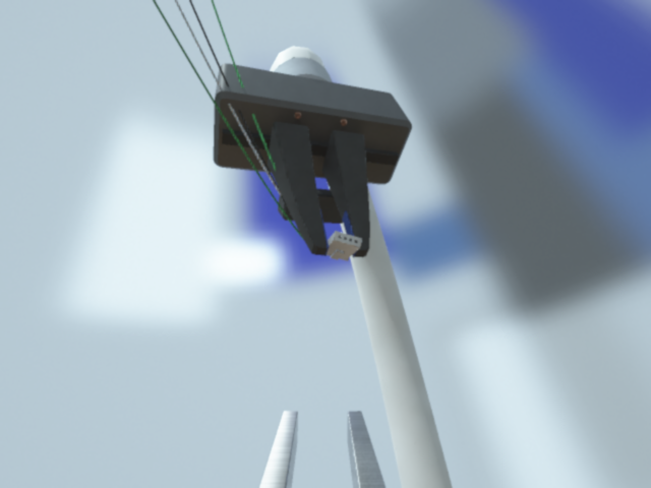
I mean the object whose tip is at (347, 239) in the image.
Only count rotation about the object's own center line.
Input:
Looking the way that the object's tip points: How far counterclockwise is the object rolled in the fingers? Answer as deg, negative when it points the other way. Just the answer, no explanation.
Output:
+13
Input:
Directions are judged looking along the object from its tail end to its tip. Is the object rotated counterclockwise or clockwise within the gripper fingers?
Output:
Counterclockwise
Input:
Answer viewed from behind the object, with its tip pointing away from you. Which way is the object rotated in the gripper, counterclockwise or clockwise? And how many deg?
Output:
13° counterclockwise
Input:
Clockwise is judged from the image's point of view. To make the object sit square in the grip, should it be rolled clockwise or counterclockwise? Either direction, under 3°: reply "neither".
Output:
Counterclockwise
